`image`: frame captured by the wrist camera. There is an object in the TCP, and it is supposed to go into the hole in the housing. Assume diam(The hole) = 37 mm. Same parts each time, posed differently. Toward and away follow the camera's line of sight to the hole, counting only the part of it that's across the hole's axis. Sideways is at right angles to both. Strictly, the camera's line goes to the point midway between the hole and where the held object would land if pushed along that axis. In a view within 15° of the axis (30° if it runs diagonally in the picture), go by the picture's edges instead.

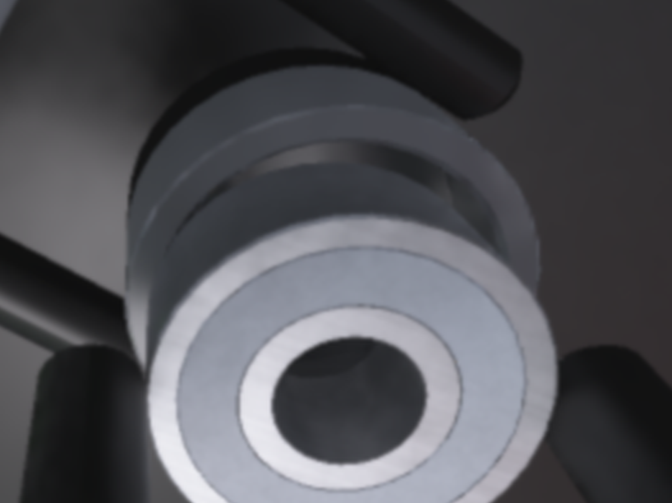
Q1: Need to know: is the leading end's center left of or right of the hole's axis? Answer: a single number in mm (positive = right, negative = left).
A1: -2.2
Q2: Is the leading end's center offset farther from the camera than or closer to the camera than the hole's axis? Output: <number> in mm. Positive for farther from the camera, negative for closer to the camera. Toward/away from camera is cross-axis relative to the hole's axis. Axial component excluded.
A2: +0.4

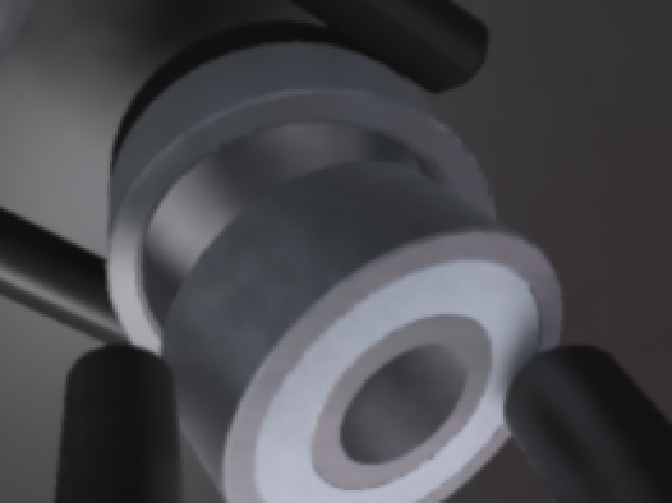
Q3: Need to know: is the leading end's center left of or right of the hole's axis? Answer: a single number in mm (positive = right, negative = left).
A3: 0.0
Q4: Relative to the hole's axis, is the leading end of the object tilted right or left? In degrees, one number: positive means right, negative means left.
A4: -20
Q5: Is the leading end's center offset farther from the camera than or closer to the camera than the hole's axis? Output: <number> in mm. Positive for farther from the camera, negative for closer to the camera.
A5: -0.1

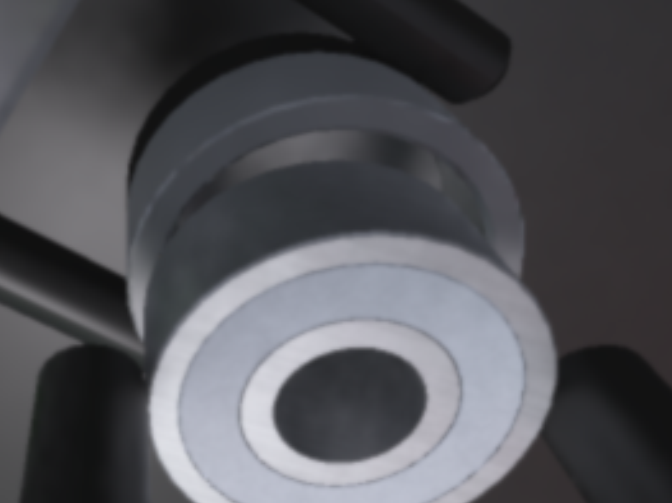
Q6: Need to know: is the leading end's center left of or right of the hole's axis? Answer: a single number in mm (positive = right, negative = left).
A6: -2.3
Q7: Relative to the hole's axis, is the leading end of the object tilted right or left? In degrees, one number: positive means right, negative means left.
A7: 0

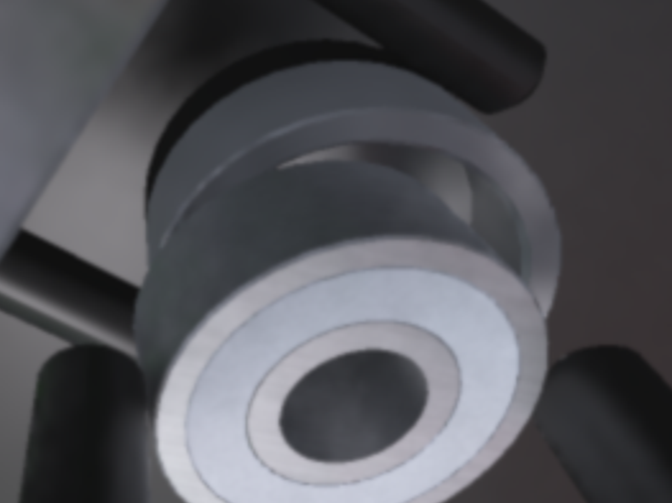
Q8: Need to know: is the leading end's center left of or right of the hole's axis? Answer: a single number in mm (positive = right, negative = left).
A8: -5.4
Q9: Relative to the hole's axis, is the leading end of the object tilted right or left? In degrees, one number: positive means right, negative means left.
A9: -6
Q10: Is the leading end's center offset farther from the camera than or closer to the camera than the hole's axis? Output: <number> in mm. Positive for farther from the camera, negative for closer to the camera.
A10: -2.8

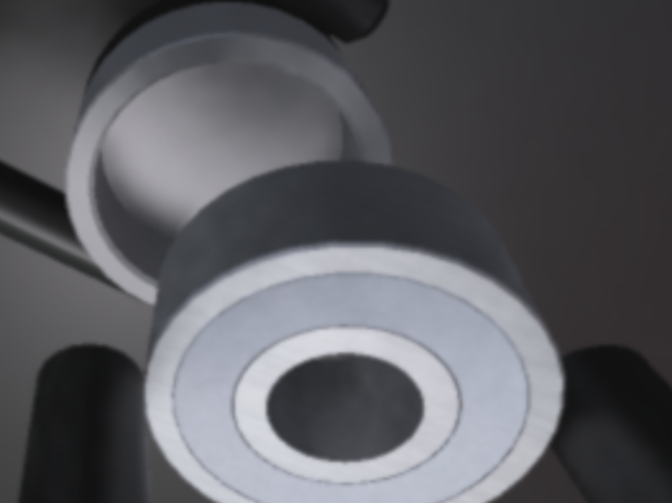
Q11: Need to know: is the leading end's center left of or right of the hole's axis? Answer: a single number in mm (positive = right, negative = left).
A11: +8.6
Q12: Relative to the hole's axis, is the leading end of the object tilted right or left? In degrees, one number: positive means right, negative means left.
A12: +5

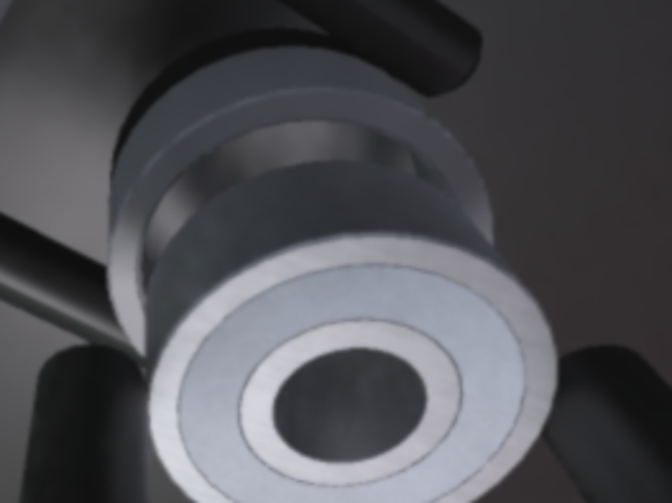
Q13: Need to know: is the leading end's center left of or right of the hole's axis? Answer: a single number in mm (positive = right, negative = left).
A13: 0.0
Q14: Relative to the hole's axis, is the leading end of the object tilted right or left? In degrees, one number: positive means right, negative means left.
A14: +1
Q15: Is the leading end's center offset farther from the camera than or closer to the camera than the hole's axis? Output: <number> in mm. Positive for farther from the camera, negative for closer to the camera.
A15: 0.0

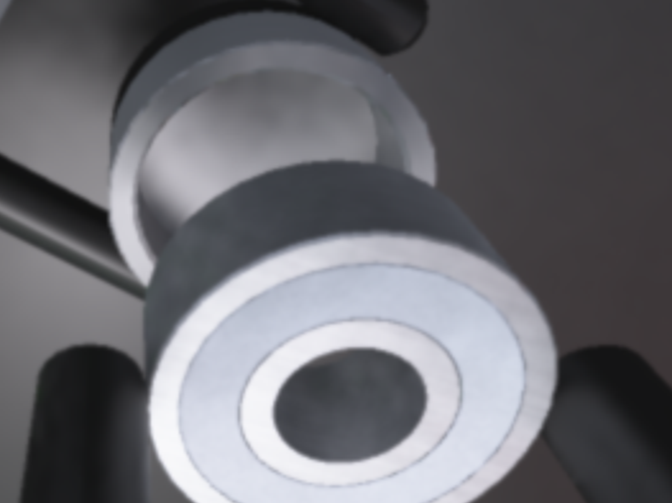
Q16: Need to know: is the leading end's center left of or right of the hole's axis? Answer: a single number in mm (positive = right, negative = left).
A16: 0.0
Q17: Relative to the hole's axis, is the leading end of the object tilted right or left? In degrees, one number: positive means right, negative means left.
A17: 0
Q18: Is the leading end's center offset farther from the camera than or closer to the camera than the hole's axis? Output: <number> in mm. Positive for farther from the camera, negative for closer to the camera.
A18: 0.0

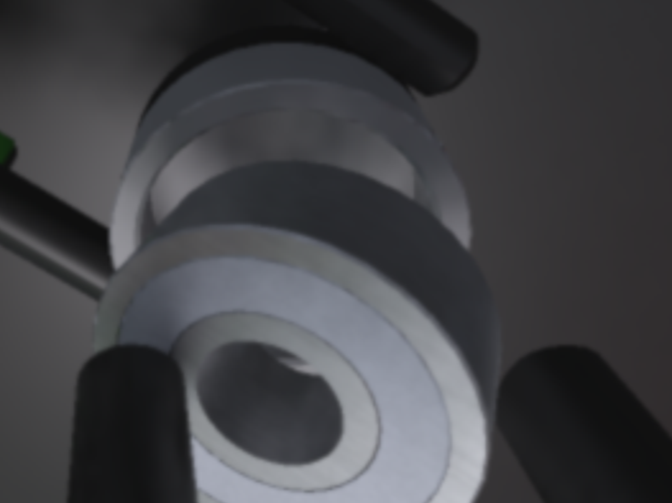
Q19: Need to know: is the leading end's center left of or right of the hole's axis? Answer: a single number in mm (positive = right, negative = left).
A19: +1.8
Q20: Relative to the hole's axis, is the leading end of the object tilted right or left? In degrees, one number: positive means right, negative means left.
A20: +19
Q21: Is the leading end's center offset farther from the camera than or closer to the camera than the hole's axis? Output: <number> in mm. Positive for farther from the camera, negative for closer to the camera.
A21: -1.7
